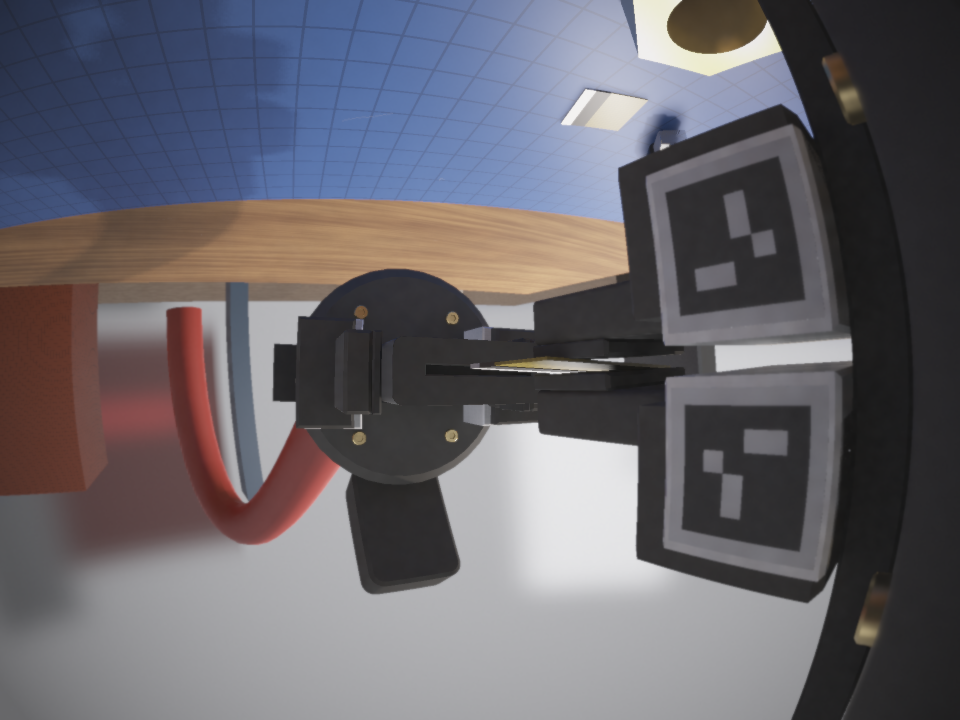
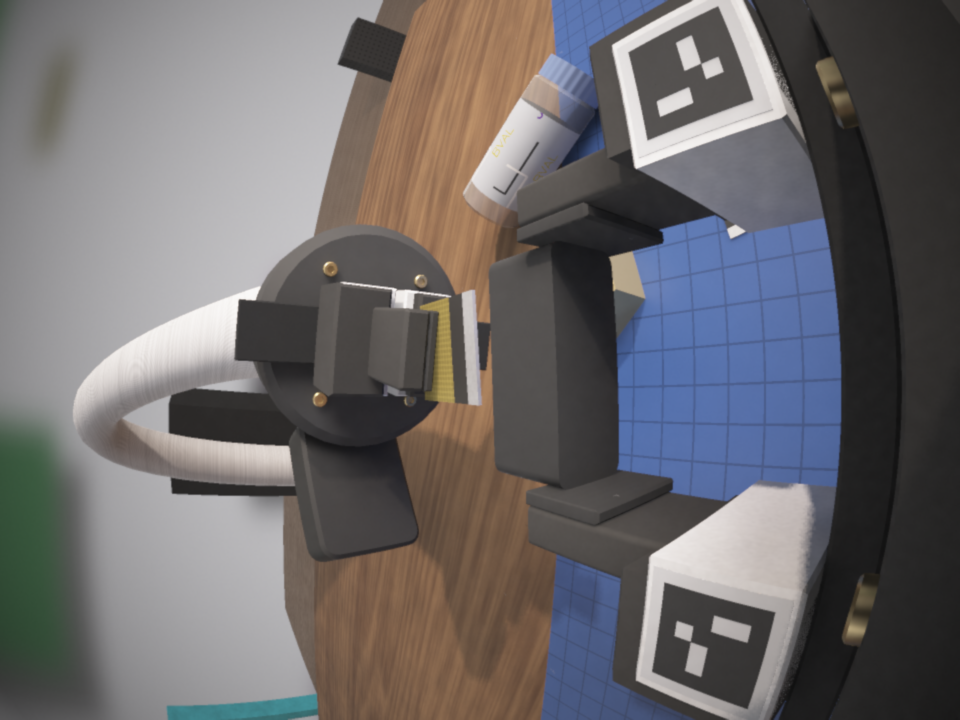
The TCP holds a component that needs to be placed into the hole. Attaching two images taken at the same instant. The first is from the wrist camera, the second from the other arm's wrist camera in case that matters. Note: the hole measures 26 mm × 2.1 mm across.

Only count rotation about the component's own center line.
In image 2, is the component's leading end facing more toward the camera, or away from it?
toward

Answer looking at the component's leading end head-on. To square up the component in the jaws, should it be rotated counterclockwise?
no

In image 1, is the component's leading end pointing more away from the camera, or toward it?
away
